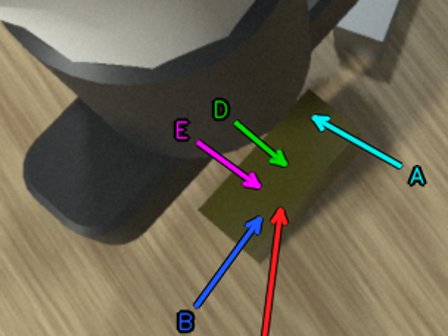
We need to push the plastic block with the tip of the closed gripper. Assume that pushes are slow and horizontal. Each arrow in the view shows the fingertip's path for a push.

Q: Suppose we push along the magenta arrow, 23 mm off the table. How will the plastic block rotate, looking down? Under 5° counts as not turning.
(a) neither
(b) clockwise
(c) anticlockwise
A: c

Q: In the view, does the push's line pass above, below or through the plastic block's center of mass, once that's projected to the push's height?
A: Below it

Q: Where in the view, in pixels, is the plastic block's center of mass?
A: (283, 179)
